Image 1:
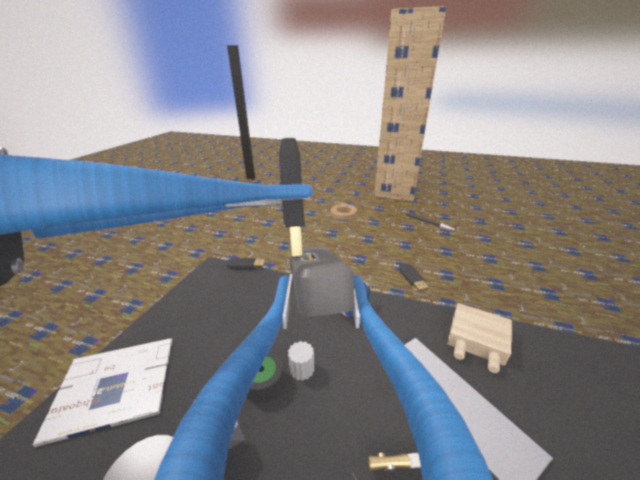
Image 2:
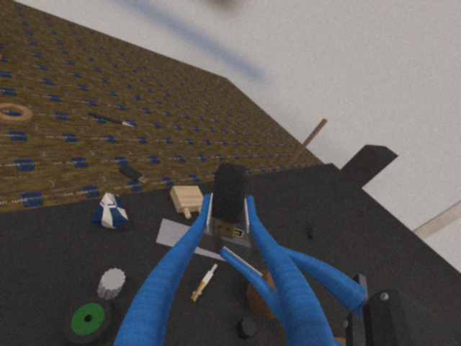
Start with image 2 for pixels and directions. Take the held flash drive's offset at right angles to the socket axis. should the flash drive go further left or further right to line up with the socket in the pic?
further right
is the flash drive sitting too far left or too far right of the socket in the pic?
too far left
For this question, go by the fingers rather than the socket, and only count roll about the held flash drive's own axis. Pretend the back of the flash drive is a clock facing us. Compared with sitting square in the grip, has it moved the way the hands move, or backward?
It has moved the way the hands move, 16°.
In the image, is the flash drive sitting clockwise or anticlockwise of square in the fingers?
clockwise
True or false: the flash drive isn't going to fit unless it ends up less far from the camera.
False
